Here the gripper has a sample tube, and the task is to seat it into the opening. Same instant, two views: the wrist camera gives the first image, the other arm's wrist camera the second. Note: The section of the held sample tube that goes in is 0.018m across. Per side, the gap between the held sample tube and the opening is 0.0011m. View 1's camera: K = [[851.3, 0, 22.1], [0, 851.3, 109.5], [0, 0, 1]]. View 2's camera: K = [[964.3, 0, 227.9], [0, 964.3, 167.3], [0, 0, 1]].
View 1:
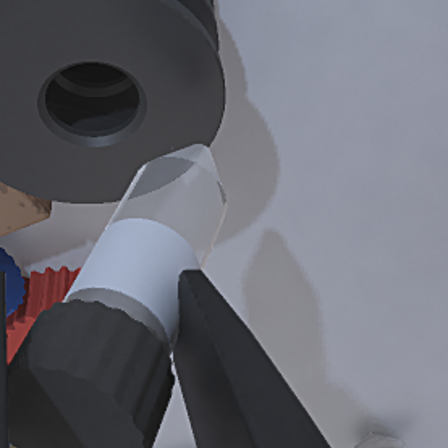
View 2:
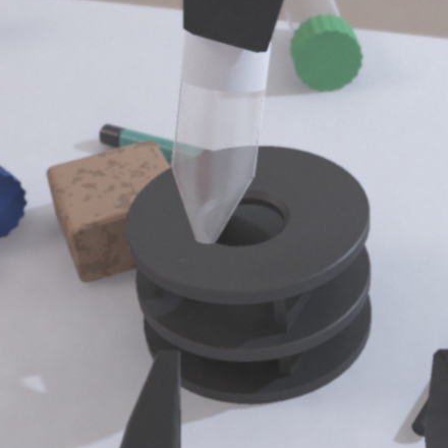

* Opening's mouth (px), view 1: [91, 105]
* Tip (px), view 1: [200, 153]
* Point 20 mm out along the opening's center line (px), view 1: [88, 170]
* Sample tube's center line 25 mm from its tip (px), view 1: [165, 225]
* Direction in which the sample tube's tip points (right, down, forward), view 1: [0.41, -0.47, 0.78]
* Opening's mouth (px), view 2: [242, 217]
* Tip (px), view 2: [205, 239]
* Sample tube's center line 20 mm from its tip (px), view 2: [215, 153]
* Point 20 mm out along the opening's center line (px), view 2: [235, 148]
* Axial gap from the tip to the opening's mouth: 10.2 mm
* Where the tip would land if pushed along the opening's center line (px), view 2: [210, 275]
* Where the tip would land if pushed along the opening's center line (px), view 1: [197, 121]
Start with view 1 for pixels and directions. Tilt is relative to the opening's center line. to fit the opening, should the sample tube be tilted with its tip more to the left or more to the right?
left
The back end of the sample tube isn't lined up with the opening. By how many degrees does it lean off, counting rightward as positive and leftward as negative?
-17.7°
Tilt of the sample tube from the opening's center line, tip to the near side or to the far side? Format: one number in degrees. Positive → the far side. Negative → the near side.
9.3
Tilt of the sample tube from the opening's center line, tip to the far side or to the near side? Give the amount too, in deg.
9.3° to the far side
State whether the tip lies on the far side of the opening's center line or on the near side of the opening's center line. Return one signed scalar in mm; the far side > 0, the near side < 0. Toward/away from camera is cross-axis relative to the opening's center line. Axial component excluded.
4.7
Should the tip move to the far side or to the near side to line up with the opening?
Near side
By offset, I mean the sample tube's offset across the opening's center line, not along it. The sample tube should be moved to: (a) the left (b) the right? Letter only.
a
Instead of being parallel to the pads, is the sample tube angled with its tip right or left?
Right
